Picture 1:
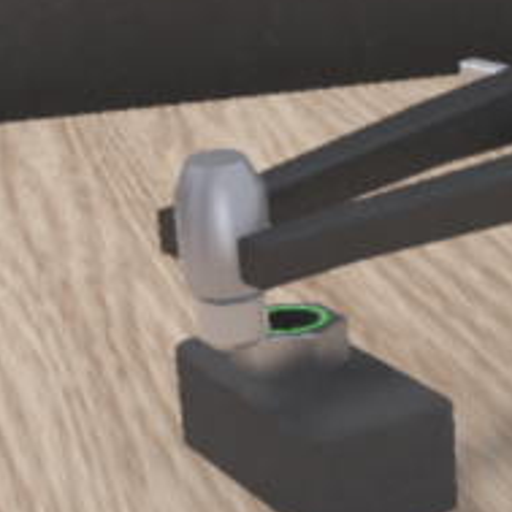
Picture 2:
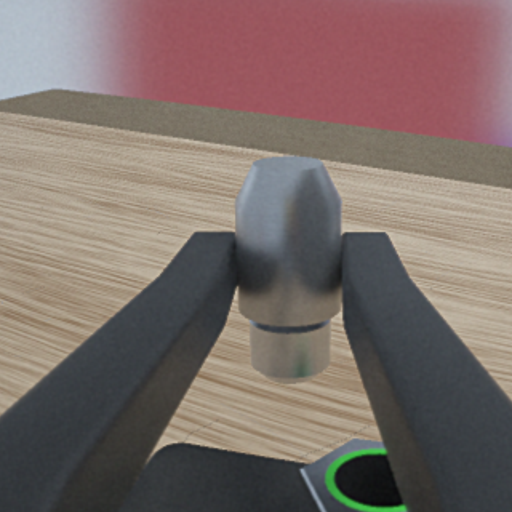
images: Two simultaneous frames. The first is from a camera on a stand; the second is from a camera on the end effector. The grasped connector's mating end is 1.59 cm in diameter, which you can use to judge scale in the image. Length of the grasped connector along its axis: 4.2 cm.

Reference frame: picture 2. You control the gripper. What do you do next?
Swing the grasped connector's rear end 2 degrees right and 2 degrees closer to the camera, pivoting on its leading end. Move the grasped connector 17.6 mm right and 27.4 mm closer to the camera. Then slide it straight in.
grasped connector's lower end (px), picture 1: (234, 340)
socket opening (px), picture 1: (287, 319)
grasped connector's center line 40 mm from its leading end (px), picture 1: (216, 167)
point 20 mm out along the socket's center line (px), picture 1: (280, 238)
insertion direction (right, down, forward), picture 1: [0.04, 0.92, 0.40]
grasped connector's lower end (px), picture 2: (290, 371)
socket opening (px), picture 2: (381, 479)
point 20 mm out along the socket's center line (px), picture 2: (389, 380)
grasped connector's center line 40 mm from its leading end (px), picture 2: (288, 174)
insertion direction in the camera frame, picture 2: [-0.04, 0.96, 0.27]
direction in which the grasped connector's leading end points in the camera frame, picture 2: [0.00, 0.97, 0.23]
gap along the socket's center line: 6.0 mm
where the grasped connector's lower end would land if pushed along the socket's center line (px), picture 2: (290, 397)
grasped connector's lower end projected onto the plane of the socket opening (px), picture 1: (237, 366)
